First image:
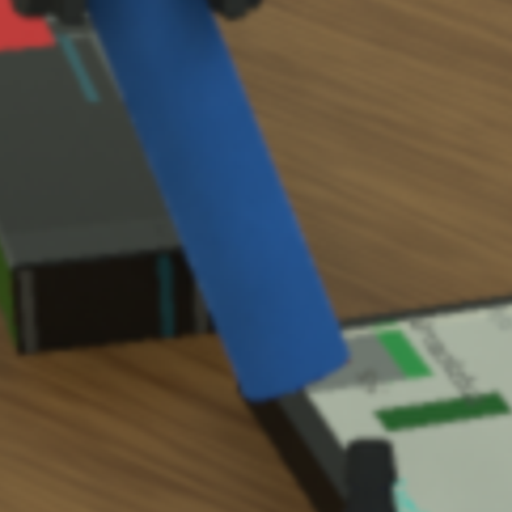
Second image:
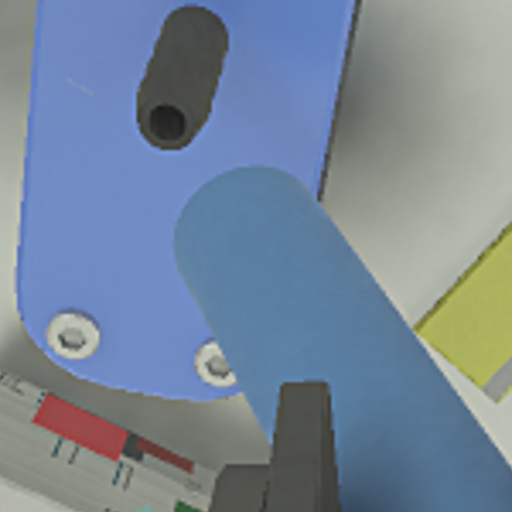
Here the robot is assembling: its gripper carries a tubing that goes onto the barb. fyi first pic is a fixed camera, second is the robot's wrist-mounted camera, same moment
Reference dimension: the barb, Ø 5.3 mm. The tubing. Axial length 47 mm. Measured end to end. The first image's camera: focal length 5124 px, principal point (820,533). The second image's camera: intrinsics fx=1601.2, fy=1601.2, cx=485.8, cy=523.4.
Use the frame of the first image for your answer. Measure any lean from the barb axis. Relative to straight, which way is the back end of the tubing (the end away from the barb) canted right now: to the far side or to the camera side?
Camera side
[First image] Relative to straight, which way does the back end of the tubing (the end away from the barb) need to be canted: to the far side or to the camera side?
Far side
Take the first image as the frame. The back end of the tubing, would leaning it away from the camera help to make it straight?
Yes
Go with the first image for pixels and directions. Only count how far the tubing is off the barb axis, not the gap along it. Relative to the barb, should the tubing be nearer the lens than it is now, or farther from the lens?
Nearer
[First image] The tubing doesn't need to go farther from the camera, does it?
No, it doesn't.
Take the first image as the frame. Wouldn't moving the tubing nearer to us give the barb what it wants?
Yes
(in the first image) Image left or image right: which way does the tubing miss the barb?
Image left
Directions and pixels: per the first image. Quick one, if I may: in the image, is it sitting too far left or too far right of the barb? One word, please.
left
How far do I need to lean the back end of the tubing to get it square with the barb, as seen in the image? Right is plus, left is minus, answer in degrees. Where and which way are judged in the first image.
20°
